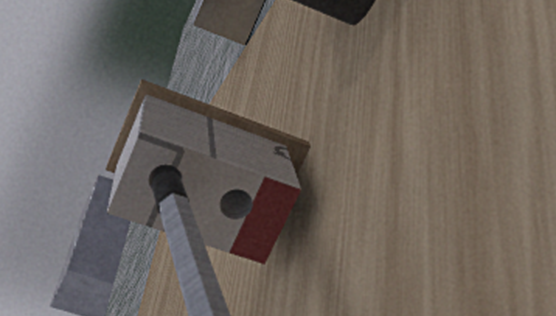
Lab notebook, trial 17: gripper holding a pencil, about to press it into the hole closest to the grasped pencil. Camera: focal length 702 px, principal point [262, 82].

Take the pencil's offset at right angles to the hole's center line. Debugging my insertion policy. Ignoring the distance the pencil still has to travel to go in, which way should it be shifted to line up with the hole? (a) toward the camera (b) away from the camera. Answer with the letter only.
b
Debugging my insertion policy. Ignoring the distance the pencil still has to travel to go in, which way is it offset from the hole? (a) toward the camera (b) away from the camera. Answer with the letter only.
a
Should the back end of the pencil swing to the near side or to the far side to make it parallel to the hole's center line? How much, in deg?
Near side, 0.5°
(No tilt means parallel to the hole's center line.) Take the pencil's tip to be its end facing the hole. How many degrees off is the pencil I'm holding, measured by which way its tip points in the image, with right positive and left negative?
-9.5°
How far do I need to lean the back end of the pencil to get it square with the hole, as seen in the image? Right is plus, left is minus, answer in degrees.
-9.5°
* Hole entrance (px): [165, 180]
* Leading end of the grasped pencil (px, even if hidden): [166, 183]
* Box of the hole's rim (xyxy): [148, 164, 182, 195]
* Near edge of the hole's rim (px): [166, 164]
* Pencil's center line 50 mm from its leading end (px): [203, 298]
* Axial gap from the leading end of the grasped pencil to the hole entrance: 3 mm
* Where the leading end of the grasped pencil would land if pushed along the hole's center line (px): [166, 177]
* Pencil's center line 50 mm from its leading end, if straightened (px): [160, 297]
